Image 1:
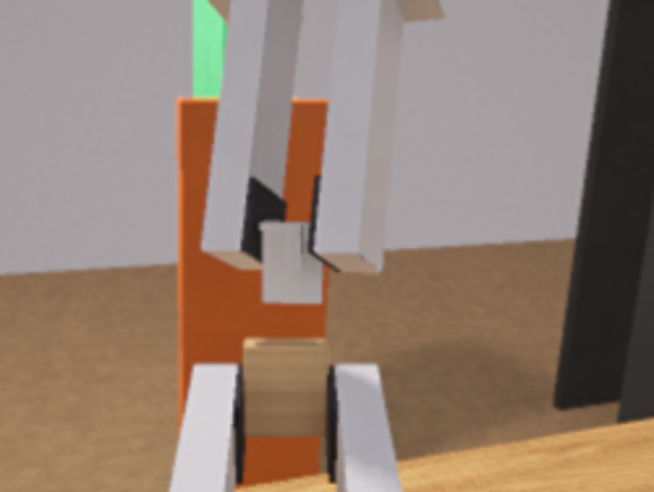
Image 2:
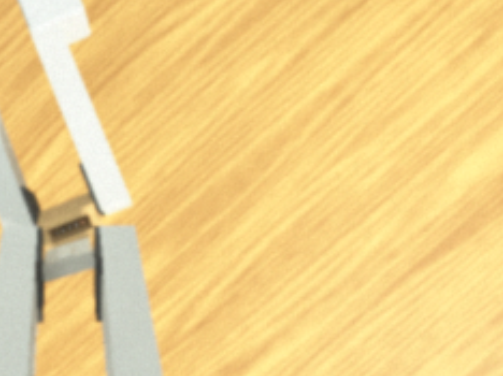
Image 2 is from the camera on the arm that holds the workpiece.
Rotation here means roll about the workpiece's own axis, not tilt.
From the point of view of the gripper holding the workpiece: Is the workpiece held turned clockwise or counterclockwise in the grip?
counterclockwise

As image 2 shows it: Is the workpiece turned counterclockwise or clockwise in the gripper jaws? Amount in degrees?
counterclockwise, 17 deg
